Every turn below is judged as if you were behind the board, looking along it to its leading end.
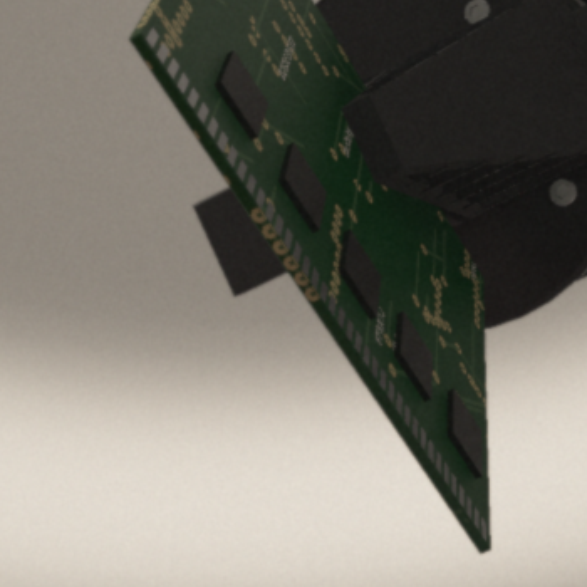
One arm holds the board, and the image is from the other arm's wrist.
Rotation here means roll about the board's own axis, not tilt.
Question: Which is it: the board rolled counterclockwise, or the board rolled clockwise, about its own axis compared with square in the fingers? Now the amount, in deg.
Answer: 0 degrees
